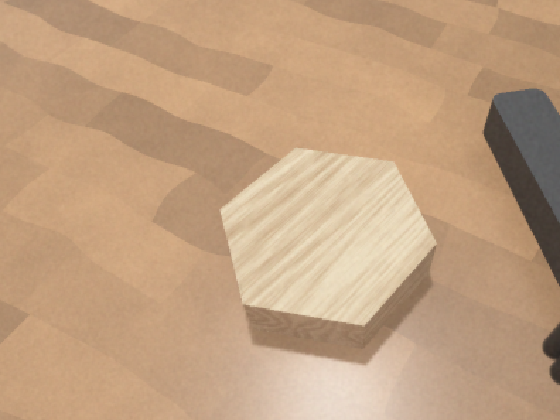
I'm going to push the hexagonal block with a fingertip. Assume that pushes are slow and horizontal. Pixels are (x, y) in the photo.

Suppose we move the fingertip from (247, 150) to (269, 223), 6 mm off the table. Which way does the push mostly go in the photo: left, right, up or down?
down

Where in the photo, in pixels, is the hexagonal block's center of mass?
(326, 241)

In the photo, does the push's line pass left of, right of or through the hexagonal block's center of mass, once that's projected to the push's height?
Left of it

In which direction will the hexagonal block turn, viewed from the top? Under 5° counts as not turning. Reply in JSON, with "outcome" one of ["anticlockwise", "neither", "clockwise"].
{"outcome": "anticlockwise"}
